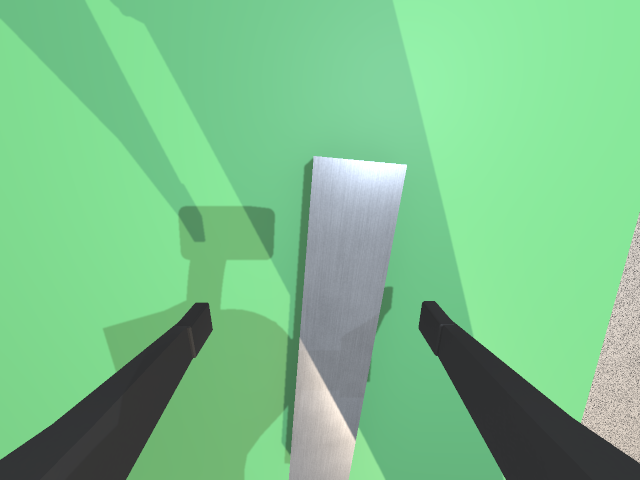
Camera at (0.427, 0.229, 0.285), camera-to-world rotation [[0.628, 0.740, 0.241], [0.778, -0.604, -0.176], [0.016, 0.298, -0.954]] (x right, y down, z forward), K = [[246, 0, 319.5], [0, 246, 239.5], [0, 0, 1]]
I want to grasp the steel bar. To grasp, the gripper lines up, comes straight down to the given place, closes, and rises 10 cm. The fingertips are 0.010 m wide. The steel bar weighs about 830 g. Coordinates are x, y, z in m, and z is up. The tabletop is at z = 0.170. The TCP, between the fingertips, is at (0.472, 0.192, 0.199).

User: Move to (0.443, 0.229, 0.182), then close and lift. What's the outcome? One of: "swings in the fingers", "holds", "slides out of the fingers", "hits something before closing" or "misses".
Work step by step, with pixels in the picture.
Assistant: Open fingertips: (239, 194) and (439, 194)
Their height above the table: 0.012 m
Way in: clear.
The fingers overlap it by 0.003 m from their tips.
Width at the pads: 0.036 m
Once gripped, the pads press on it head-on.
Weight: about 830 g
Center of mass: (333, 349), 0.082 m horizontally from the middle of where it's gripped
That's more twist than the pads can resist.
Answer: swings in the fingers

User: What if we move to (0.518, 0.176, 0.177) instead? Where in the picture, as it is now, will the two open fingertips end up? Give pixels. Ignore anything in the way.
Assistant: (269, 362) and (421, 361)
